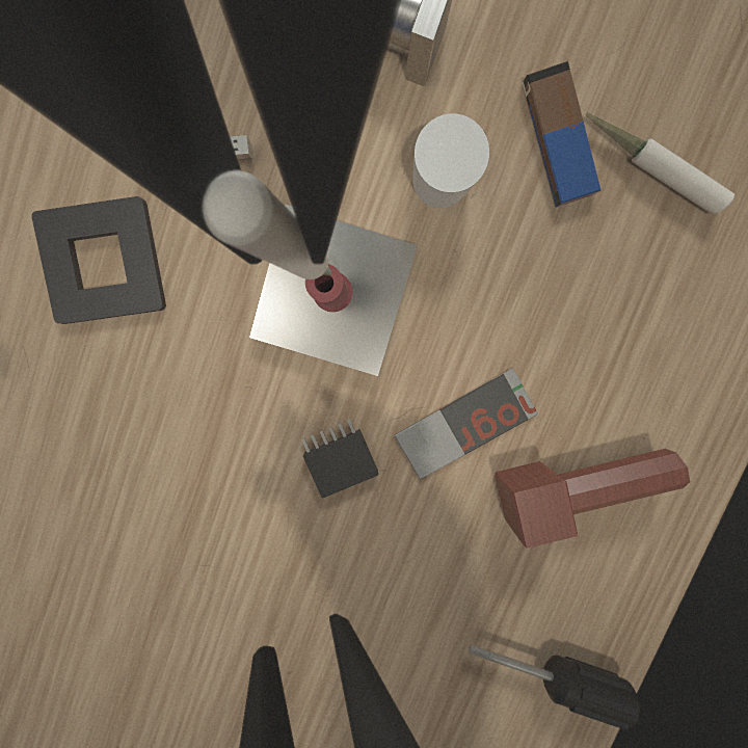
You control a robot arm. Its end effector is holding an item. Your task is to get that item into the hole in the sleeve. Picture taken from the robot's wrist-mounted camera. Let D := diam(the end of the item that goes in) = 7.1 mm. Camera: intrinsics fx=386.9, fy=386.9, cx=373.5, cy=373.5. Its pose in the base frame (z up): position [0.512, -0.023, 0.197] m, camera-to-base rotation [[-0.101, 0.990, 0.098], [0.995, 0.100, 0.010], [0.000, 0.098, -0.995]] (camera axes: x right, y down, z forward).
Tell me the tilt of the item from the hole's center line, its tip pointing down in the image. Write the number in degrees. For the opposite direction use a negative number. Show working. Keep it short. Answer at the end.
Tip at [330, 274]
50 mm back along its center line: [289, 245]
If it were straight, that would be at [304, 238]
The difference has a component of 7.1 px down in the image
At about 4.62 px/mm, that's 7.1 / 4.62 = 1.5 mm
Its upper end leans asin(1.5 / 50) = 2° that way, so its tip points up in the image
Answer: -2
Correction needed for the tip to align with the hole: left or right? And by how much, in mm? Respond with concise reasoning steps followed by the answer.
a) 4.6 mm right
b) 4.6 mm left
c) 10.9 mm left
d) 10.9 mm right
Tip at [330, 274], hole at [324, 282]
Gap along the axis ≈ 19.0 mm
Pushed straight in, it lands at [335, 281]
Its miss has a component of 11.5 px right
Scale that way ≈ 2.5 px/mm
Offset = 11.5 / 2.5 = 4.6 mm
Answer: b
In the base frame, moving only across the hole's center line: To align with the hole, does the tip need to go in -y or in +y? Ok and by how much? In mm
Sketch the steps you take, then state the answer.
Move right ≈ -4.6 mm, along [-0.10, 0.99, 0.00]
Move down in the image ≈ 0.5 mm, along [0.99, 0.10, 0.00]
y: -4.6 × 0.99 + 0.5 × 0.1 = -4.5 mm
Answer: 4.5 mm -y
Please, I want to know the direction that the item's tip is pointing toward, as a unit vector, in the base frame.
[-0.04, 0.06, -1.00]
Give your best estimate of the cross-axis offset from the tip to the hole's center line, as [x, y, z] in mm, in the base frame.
[1.0, -4.5, 0.0]
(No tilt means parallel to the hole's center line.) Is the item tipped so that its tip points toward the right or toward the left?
Its tip points toward the right.
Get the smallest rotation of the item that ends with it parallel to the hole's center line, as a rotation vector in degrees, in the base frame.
[-4, -2, 0]
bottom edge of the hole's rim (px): [324, 292]
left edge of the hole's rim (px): [314, 282]
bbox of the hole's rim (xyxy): [314, 273, 333, 292]
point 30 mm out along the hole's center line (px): [312, 270]
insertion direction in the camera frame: [0.00, -0.10, 1.00]
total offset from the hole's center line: 4.6 mm
